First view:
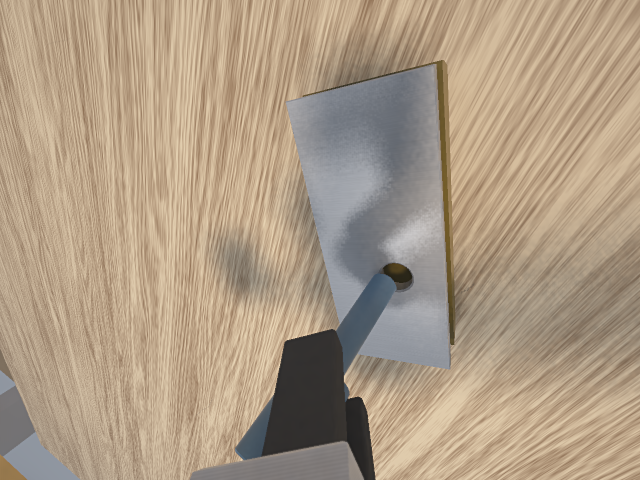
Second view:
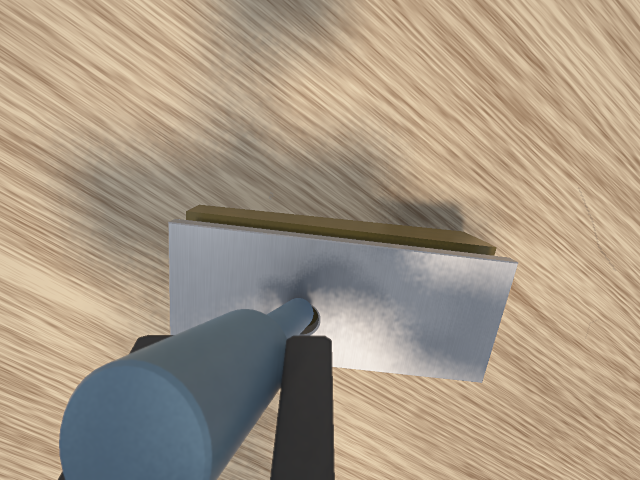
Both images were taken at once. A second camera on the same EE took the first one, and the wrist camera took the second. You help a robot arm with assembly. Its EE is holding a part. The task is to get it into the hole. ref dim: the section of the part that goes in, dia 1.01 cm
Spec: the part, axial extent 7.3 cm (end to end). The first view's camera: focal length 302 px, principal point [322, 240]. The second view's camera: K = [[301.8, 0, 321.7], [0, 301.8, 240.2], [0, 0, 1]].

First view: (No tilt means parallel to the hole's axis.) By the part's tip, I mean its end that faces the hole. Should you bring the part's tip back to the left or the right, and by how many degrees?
The left, 10°
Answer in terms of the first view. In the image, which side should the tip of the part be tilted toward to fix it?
Left
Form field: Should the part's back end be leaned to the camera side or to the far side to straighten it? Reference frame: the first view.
The back end should be leaned 17° to the camera side.
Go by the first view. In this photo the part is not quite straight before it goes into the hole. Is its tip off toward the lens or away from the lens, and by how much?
Toward the lens, 17°
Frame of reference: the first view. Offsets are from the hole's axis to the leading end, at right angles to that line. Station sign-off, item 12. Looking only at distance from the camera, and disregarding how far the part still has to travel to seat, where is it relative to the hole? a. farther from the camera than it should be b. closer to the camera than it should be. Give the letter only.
a
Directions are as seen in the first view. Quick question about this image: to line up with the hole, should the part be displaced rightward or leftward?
It should be displaced rightward.
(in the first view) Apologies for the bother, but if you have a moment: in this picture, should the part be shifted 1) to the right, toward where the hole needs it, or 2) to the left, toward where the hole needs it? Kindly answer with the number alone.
1
